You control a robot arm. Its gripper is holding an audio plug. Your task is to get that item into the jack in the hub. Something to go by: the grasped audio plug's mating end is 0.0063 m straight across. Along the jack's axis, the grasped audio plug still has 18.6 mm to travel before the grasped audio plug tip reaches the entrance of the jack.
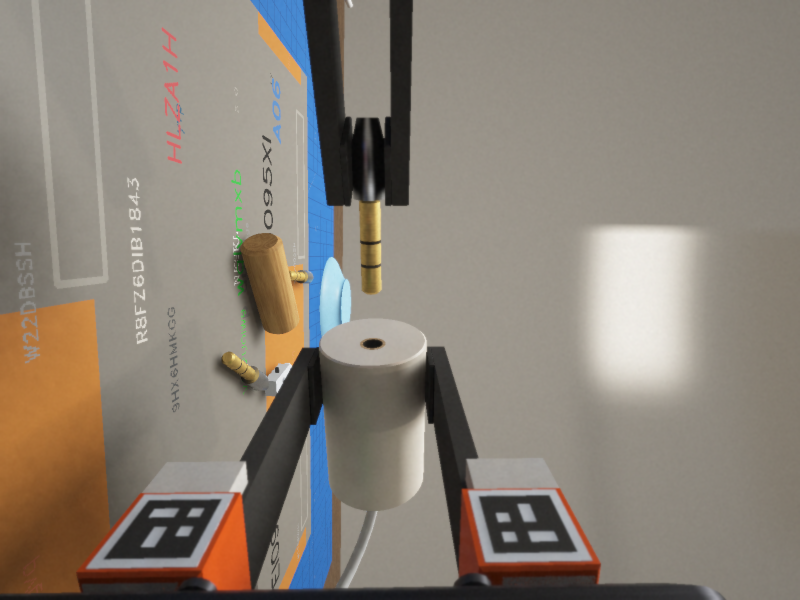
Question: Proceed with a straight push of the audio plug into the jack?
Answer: Yes. It's lined up and straight, so guide it straight in.
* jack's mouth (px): [372, 343]
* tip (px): [371, 292]
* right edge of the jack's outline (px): [382, 343]
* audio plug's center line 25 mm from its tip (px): [369, 215]
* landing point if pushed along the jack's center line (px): [372, 343]
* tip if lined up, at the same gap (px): [371, 292]
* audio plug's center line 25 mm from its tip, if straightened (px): [369, 215]
